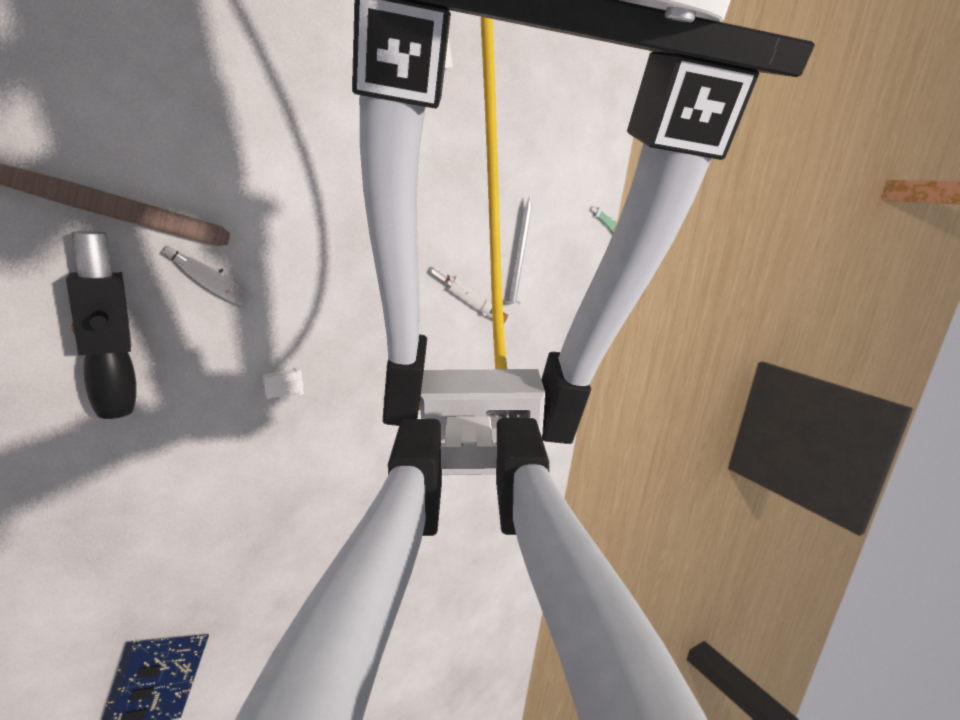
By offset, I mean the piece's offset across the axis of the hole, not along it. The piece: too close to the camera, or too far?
Too close

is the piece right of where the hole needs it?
no

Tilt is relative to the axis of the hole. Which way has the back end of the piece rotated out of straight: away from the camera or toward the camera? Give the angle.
Toward the camera, 8.2°
